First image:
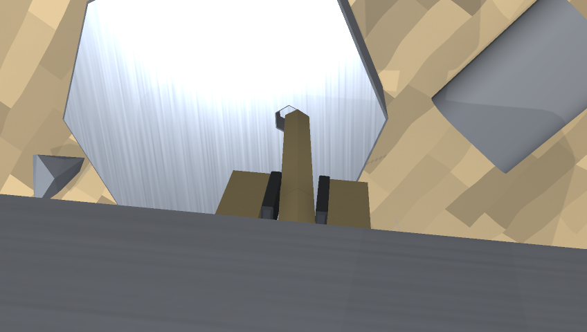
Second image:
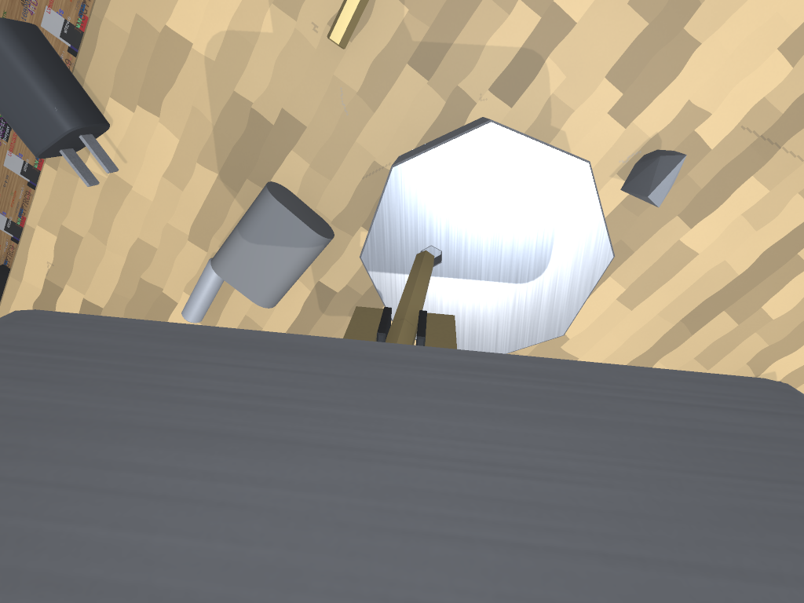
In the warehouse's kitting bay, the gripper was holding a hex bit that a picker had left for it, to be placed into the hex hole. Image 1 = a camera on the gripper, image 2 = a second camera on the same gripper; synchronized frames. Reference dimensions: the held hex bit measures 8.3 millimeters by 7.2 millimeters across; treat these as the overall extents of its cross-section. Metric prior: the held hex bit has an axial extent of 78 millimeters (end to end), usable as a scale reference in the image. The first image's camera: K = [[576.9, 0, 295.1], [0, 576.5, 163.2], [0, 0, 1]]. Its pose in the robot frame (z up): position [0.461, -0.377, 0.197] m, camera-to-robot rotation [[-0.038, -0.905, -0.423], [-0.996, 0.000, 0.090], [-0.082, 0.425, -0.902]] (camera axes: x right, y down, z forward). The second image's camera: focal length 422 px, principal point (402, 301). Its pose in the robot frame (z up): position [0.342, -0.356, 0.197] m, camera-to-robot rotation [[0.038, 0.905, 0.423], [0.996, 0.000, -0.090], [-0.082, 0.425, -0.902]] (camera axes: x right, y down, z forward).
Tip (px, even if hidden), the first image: (296, 121)
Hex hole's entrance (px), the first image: (289, 120)
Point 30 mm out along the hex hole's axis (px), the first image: (278, 161)
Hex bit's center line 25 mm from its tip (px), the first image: (296, 152)
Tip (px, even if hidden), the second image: (425, 259)
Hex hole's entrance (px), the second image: (431, 256)
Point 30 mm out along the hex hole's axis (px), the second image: (429, 285)
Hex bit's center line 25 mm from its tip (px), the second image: (417, 285)
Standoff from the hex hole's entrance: 2.1 mm
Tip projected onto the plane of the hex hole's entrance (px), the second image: (425, 257)
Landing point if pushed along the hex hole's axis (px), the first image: (297, 119)
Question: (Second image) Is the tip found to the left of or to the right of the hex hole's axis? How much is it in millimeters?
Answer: 2.3 mm left
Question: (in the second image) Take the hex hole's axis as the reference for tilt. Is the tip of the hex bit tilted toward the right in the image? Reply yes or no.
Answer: yes
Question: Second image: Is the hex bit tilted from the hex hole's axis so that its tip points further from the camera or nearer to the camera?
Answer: Nearer
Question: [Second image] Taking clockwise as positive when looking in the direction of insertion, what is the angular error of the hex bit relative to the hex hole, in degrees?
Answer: 5°
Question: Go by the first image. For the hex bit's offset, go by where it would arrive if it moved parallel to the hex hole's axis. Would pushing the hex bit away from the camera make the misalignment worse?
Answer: No
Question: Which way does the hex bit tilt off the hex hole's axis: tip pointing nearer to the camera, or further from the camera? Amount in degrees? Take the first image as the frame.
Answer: 3 degrees further
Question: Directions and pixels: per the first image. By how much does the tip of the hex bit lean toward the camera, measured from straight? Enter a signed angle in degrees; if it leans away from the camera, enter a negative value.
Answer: -3°
